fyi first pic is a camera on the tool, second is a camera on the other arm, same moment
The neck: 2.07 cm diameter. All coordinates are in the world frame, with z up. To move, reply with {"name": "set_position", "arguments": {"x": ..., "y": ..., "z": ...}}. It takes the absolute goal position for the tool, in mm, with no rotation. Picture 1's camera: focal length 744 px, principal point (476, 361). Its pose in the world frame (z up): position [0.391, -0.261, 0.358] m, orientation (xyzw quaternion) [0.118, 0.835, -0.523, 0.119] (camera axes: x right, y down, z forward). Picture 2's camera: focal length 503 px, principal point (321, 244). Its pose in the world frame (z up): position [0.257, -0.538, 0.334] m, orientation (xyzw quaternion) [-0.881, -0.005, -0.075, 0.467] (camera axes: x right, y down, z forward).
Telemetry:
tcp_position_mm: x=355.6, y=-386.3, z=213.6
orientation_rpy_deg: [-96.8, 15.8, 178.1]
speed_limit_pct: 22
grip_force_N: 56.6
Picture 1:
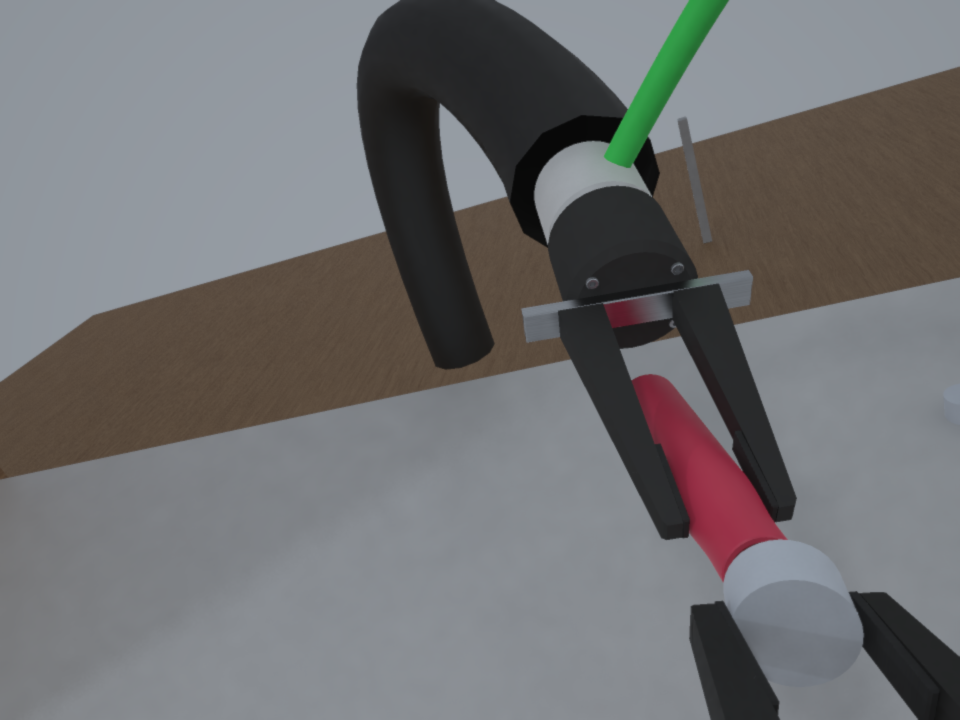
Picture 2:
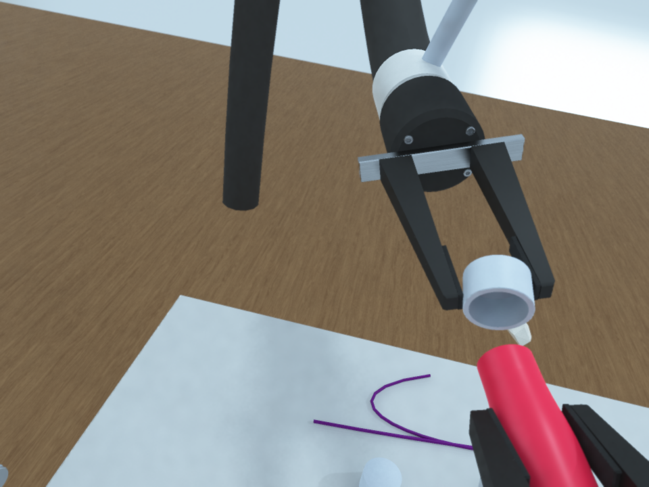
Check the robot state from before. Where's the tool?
x=355.6, y=-386.3, z=213.6
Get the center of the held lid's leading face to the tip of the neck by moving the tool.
{"name": "set_position", "arguments": {"x": 355.0, "y": -403.7, "z": 203.7}}
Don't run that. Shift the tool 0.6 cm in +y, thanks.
{"name": "set_position", "arguments": {"x": 355.6, "y": -380.3, "z": 213.6}}
